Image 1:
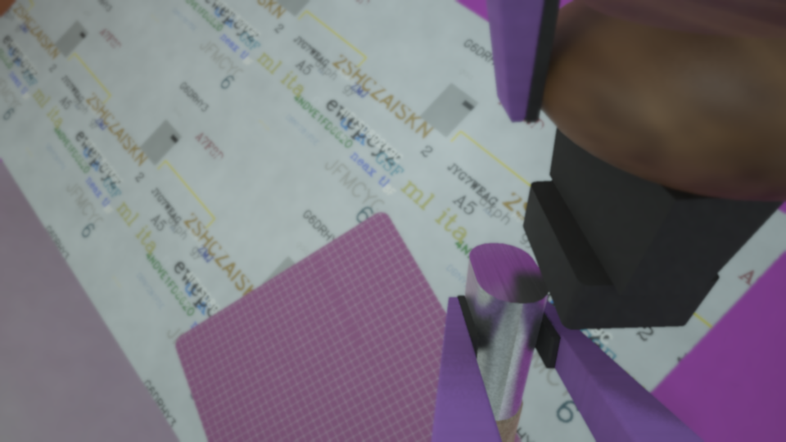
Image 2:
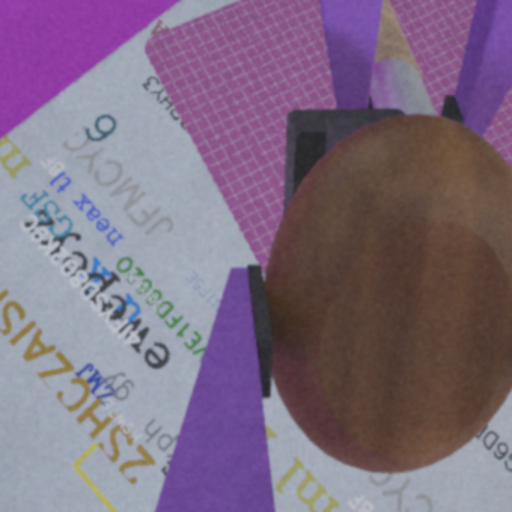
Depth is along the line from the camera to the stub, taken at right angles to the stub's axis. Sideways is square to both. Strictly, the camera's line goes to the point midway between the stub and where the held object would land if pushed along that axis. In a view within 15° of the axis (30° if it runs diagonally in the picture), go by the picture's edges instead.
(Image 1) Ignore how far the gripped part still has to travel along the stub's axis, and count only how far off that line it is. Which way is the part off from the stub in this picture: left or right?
right
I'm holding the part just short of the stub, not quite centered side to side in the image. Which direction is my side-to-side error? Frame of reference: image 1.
Rightward.
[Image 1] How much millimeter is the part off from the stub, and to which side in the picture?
17 mm to the right
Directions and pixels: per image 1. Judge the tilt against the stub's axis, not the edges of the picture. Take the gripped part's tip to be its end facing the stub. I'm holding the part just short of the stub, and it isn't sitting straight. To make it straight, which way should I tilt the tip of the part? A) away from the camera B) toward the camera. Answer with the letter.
B
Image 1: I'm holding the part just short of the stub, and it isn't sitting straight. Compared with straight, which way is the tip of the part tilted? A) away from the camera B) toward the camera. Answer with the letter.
A
